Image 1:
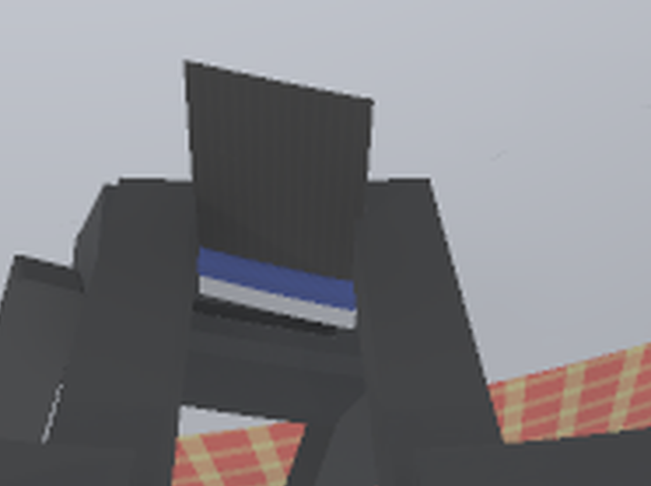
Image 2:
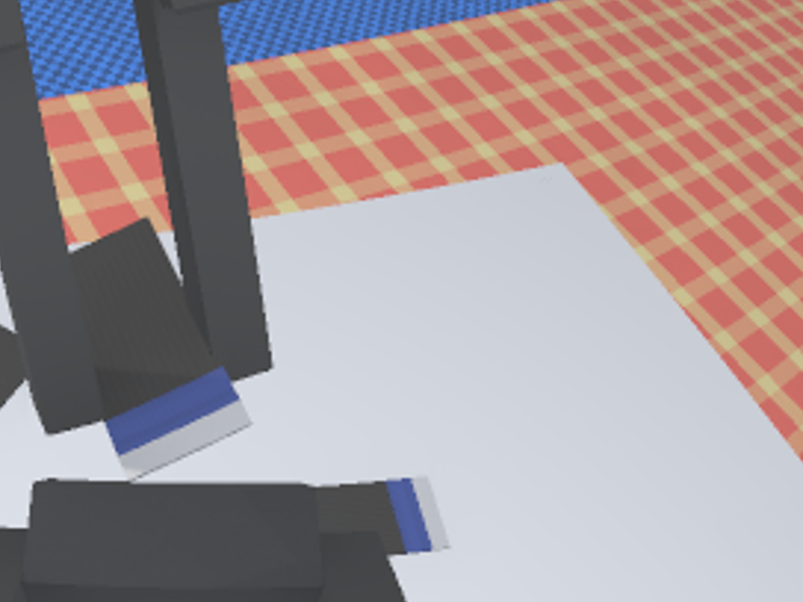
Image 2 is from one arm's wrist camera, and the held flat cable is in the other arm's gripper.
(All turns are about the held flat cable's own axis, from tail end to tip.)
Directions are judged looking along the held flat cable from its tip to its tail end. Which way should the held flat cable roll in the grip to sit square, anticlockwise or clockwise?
Clockwise
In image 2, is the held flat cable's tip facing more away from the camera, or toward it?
Toward
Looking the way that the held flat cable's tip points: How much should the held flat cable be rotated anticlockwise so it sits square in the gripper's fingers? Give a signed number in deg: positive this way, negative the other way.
16
